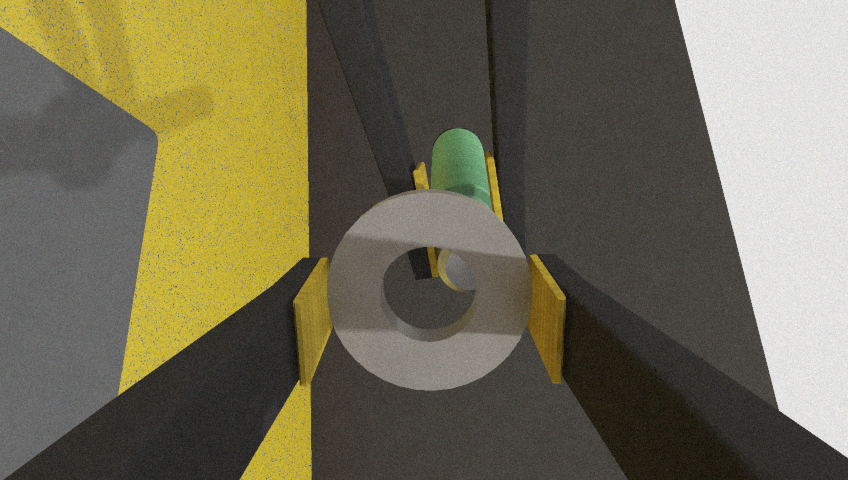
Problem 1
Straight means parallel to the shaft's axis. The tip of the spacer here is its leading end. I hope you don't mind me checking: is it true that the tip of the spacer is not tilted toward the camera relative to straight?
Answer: Yes
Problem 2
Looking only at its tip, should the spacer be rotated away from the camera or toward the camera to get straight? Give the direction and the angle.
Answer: Toward the camera, 13°
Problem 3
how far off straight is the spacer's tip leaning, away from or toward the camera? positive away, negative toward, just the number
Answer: +13°
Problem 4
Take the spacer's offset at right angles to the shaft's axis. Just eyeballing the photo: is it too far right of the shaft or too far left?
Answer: It's too far left.
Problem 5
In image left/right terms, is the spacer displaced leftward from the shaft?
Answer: Yes
